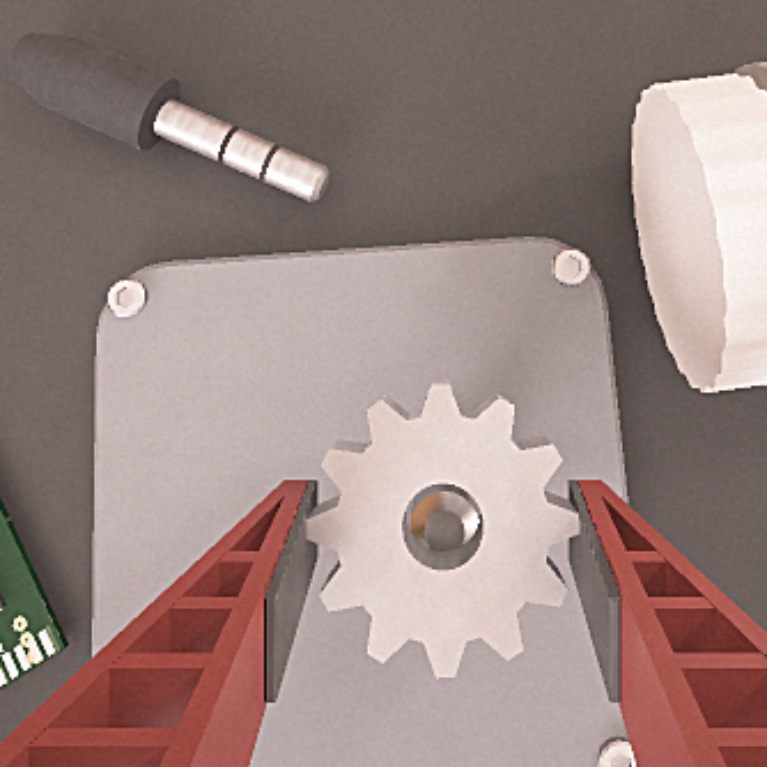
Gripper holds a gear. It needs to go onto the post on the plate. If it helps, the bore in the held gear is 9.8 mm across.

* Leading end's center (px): [442, 510]
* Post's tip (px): [444, 532]
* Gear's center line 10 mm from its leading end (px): [442, 526]
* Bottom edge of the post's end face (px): [444, 554]
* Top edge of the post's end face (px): [444, 510]
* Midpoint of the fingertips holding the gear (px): [442, 519]
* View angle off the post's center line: 11°
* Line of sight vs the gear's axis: 10°

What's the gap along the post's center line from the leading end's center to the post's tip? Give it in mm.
Unclear from nearly end-on: roughly 0 to 5 mm. A side view would help.
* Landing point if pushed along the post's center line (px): [442, 508]

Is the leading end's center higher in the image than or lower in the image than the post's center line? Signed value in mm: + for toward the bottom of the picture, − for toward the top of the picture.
-2.9
